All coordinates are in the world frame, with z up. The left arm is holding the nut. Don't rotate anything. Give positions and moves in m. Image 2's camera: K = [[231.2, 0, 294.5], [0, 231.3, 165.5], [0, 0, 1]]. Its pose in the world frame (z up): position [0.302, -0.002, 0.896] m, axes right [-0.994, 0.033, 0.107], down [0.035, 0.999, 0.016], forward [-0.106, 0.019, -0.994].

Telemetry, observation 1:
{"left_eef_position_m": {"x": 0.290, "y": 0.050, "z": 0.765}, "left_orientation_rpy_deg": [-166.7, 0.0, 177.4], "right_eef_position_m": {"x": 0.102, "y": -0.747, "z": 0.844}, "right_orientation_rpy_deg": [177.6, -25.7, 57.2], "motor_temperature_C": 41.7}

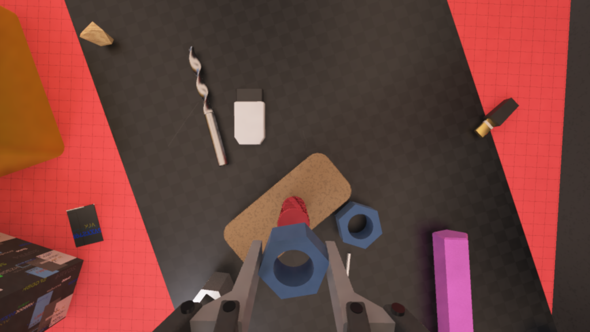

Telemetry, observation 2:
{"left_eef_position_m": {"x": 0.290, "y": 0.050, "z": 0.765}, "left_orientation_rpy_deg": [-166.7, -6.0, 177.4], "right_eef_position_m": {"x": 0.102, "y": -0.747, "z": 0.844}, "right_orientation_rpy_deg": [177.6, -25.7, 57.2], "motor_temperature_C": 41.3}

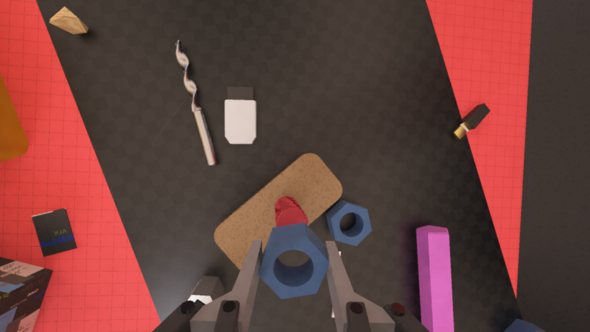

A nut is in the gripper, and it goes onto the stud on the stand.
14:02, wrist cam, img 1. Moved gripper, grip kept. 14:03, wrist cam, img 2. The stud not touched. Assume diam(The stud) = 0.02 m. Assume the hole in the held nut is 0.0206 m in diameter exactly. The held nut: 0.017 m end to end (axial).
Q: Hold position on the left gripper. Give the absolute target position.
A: {"x": 0.290, "y": 0.050, "z": 0.765}
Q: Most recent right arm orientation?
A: [177.6, -25.7, 57.2]
